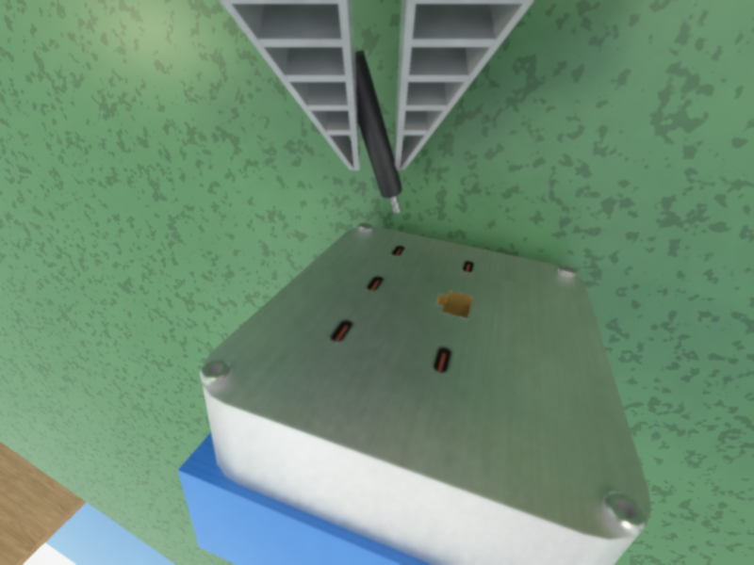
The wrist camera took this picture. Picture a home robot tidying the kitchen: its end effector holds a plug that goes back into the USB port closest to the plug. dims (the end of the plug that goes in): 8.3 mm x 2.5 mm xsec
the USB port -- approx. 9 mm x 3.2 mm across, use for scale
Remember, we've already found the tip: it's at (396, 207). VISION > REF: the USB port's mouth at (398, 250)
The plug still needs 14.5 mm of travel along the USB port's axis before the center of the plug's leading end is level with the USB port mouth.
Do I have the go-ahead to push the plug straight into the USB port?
No. Swing the plug's tail end 21.2° right and 11.0° farther from the camera, pivoting on its tip. Twist it 19.4° clockwise, as seen from its tail end. Move the plug 2.4 mm right and 3.6 mm closer to the camera. Then push it straight in.

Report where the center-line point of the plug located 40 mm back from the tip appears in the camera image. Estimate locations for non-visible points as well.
(360, 86)

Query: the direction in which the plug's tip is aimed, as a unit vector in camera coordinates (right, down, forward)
[0.29, 0.75, 0.60]

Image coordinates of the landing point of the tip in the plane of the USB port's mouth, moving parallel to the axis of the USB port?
(392, 245)

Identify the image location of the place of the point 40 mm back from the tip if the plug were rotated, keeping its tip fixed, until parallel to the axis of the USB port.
(413, 78)
